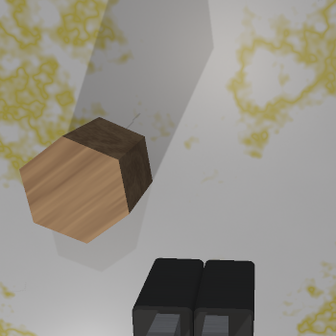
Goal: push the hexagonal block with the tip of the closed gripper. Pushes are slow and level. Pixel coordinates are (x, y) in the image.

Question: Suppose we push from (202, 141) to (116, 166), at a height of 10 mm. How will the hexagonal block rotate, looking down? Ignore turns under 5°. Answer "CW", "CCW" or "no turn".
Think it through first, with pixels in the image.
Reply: In the image, it goes mostly left.
The center of mass is at (93, 176). Projected to the push's height, it's at (100, 169).
The push's line passes through the center of mass.
Pushing left, through the center of mass, slides it with almost no turn.
Answer: no turn
